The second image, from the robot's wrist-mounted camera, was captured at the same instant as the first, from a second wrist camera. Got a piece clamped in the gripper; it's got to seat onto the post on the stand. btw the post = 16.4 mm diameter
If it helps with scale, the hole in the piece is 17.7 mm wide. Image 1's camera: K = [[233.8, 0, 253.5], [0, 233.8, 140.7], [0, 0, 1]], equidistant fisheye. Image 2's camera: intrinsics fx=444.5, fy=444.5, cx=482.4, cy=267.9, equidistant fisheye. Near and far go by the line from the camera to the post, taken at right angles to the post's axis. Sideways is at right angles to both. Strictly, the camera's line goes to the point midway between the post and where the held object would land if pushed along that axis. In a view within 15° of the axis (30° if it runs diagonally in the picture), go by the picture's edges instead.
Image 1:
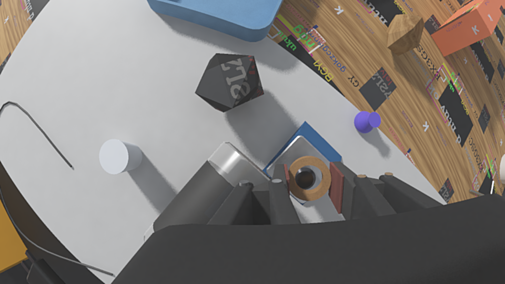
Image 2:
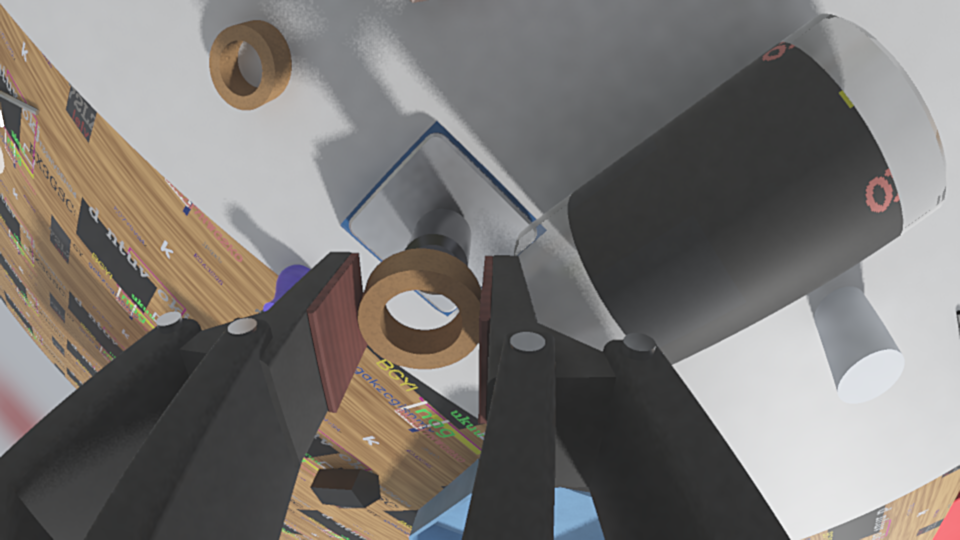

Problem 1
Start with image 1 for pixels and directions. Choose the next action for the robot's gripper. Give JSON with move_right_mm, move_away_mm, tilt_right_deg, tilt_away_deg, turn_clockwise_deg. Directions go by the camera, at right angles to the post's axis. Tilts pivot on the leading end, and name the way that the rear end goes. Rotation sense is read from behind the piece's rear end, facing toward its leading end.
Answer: {"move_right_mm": -3.1, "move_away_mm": 3.6, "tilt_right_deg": 2, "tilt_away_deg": 8, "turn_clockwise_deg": 0}
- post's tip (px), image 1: (304, 179)
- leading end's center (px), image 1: (308, 176)
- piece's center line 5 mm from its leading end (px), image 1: (308, 178)
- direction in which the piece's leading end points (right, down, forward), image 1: [0.18, -0.05, 0.98]
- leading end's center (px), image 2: (423, 299)
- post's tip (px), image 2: (433, 268)
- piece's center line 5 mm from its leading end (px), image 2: (422, 313)
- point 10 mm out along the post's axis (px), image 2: (428, 288)
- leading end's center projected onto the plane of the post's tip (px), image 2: (427, 285)
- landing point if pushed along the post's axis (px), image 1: (306, 173)

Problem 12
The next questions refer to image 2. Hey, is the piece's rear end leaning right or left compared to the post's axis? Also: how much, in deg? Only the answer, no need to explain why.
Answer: right, 6 degrees

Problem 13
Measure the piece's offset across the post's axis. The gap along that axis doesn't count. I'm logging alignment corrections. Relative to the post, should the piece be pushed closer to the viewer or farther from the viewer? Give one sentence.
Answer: It should be pushed closer to the viewer.

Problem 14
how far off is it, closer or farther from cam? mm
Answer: farther, 4.8 mm
